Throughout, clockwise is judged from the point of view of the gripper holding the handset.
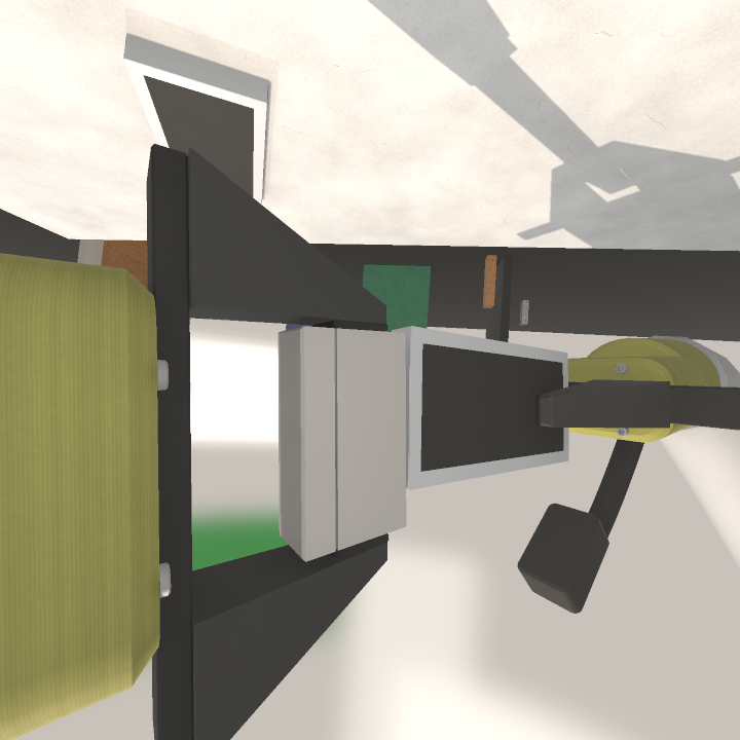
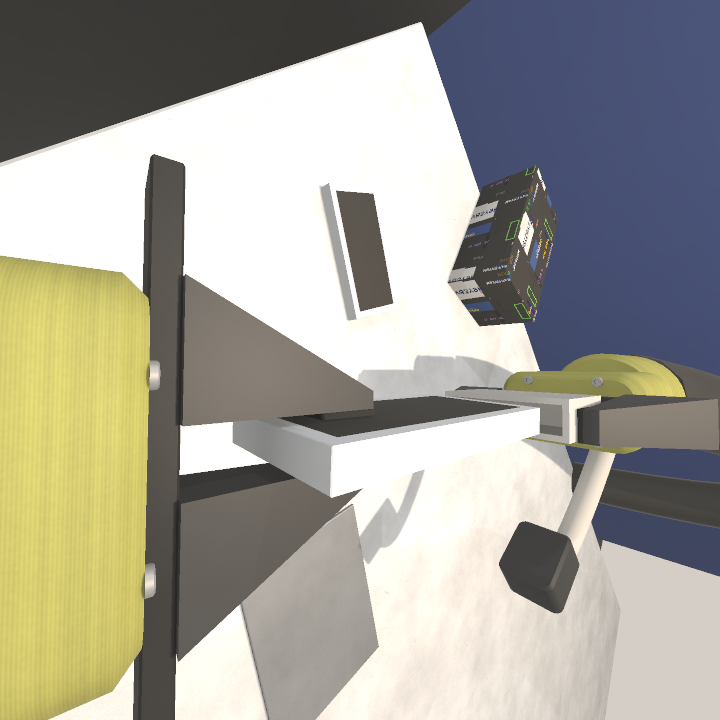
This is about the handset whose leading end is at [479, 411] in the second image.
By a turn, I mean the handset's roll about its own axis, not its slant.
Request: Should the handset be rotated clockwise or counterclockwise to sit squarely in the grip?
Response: counterclockwise
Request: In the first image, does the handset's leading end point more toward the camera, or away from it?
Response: toward
